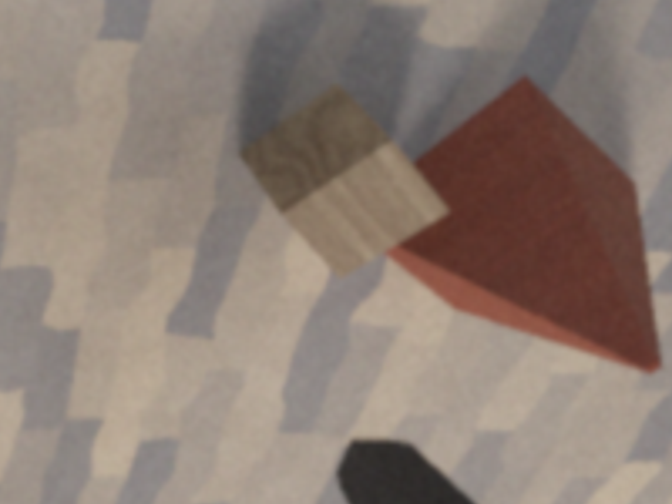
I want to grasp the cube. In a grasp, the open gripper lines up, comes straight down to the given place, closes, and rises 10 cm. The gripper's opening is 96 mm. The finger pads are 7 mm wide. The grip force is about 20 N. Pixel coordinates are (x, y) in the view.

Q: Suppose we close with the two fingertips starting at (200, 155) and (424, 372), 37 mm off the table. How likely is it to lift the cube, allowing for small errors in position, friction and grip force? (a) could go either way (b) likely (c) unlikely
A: c
